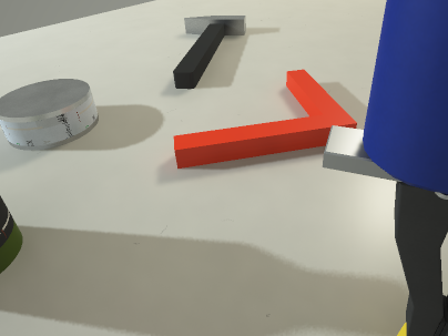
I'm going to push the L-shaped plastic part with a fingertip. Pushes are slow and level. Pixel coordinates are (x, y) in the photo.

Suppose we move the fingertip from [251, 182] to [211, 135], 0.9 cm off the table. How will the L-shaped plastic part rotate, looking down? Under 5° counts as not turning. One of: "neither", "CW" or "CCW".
CW
